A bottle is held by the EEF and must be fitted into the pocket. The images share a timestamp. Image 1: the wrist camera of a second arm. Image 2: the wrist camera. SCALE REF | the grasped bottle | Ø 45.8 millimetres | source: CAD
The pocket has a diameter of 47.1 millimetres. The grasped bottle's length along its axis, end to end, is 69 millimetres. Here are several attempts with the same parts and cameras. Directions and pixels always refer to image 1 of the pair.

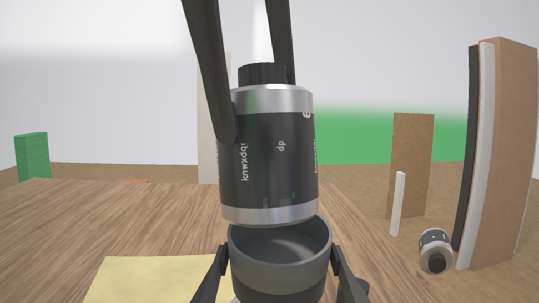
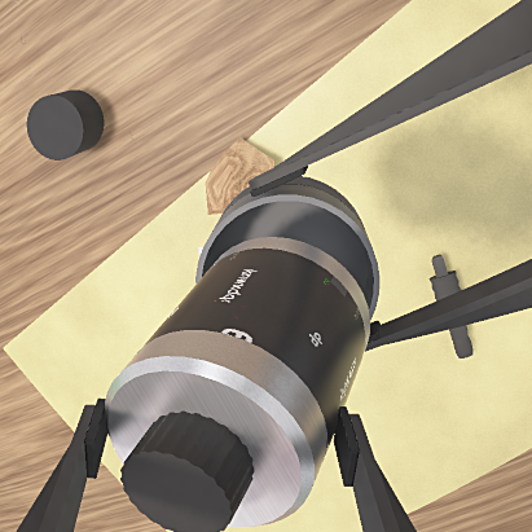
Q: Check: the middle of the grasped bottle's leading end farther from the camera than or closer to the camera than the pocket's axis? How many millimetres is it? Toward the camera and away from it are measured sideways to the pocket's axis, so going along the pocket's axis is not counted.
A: farther, 2.2 mm

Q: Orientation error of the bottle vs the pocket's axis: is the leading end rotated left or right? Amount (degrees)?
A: right, 4 degrees
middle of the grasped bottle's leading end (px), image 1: x=270, y=214
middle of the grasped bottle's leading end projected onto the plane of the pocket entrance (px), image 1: x=270, y=227
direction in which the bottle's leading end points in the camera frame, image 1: [0.06, 1.00, 0.01]

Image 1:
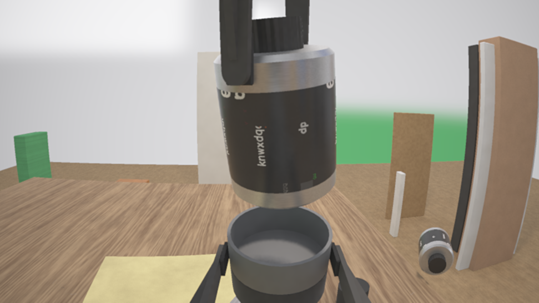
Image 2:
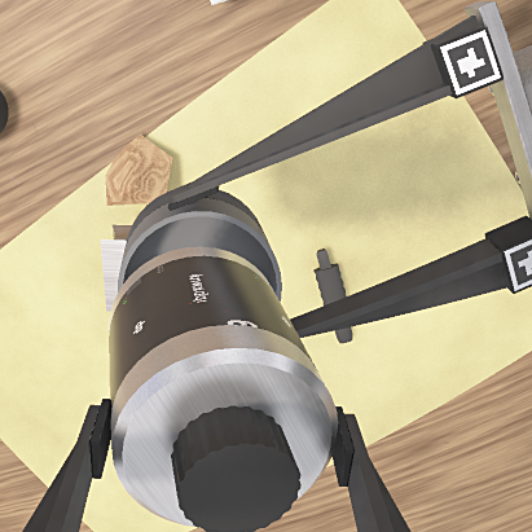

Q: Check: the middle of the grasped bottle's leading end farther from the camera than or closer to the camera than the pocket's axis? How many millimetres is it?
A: farther, 2.2 mm

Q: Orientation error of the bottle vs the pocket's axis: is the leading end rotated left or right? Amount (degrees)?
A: right, 5 degrees
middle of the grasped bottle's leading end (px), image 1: x=284, y=181
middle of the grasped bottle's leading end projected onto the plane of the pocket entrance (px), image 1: x=282, y=227
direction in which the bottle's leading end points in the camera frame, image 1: [0.07, 0.92, 0.39]

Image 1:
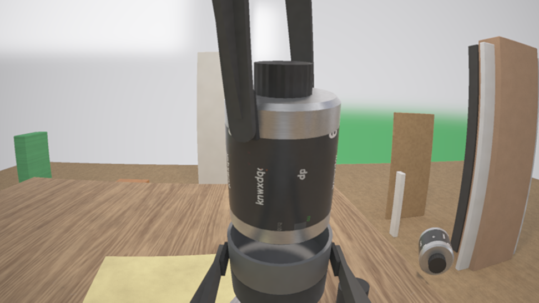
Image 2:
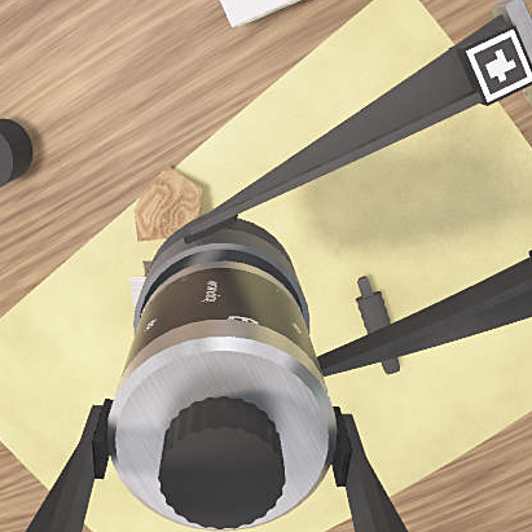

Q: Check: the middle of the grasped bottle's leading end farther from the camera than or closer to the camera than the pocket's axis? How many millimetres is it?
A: 0.0 mm

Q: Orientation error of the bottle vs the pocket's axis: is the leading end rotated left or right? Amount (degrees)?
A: 0 degrees
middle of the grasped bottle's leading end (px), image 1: x=280, y=216
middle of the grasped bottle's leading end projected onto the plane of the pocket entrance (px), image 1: x=279, y=230
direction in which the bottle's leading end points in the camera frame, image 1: [-0.02, 0.94, 0.34]

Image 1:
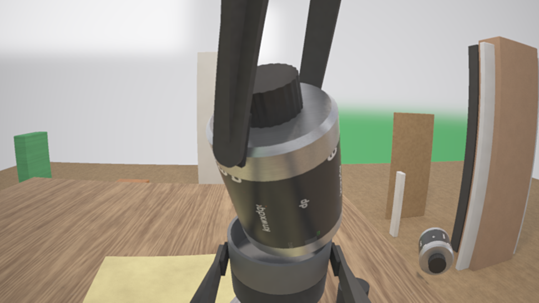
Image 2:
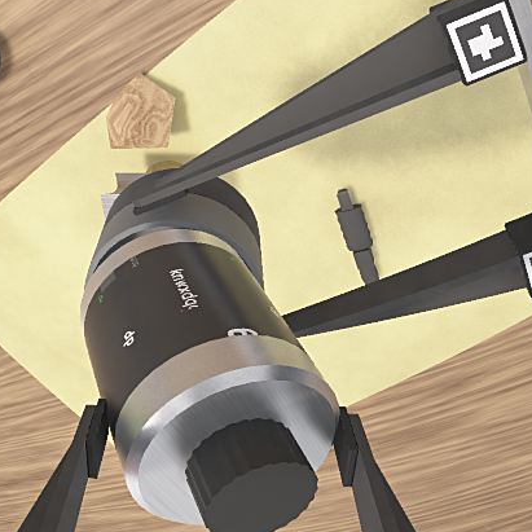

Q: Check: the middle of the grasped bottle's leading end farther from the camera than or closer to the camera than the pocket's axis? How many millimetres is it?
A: closer, 0.9 mm

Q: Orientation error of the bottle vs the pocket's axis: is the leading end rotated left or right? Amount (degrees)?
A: right, 10 degrees
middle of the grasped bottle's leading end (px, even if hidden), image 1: x=292, y=216
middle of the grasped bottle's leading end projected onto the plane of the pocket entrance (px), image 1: x=291, y=231
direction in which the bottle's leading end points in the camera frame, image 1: [0.16, 0.79, 0.59]

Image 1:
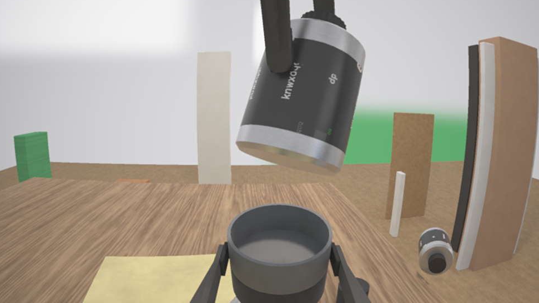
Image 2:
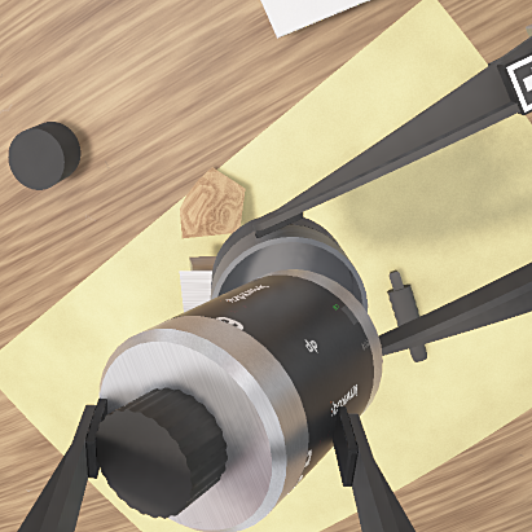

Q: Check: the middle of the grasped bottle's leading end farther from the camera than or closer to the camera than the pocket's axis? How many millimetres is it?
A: closer, 1.2 mm

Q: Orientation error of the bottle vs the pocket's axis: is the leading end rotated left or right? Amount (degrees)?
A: left, 14 degrees
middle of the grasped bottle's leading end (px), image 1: x=286, y=162
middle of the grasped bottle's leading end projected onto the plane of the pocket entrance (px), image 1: x=284, y=232
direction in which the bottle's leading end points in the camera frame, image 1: [-0.26, 0.95, -0.16]
